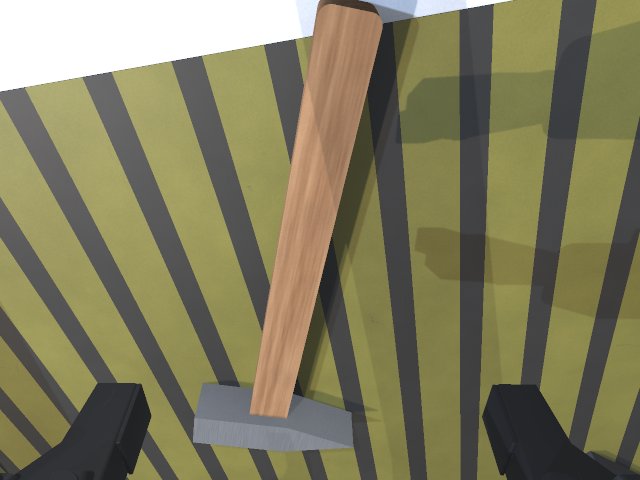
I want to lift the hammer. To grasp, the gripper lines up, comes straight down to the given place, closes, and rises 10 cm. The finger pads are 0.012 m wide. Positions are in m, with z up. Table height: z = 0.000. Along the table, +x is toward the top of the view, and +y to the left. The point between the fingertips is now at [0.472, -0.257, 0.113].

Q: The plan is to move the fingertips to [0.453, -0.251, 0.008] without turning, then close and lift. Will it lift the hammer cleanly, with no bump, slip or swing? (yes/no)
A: no

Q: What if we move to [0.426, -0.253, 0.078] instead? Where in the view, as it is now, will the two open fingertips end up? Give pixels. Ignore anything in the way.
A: [192, 398] and [423, 398]

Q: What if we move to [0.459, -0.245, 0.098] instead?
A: [131, 385] and [422, 386]
